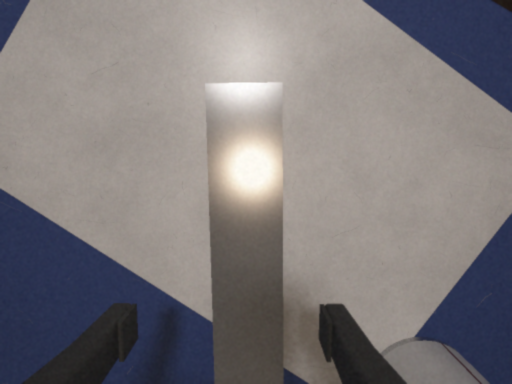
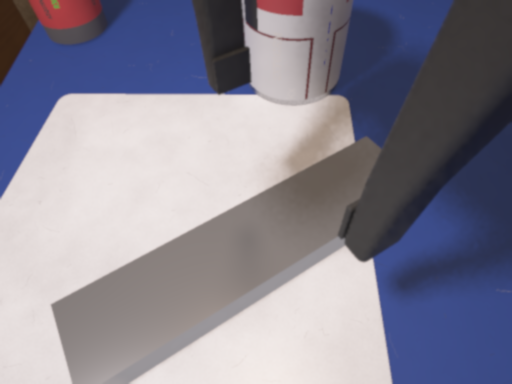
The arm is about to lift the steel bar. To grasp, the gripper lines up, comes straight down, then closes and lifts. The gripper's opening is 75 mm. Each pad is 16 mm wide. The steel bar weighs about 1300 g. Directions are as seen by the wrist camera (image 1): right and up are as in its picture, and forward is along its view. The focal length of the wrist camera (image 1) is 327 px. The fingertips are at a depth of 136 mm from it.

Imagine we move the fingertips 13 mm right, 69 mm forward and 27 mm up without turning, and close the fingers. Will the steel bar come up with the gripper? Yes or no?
Yes

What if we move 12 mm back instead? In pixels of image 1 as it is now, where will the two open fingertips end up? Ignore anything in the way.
(126, 333) and (324, 333)

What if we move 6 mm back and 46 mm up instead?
(132, 209) and (321, 210)

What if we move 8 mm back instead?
(130, 329) and (322, 329)

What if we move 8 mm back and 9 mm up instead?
(130, 306) and (322, 307)
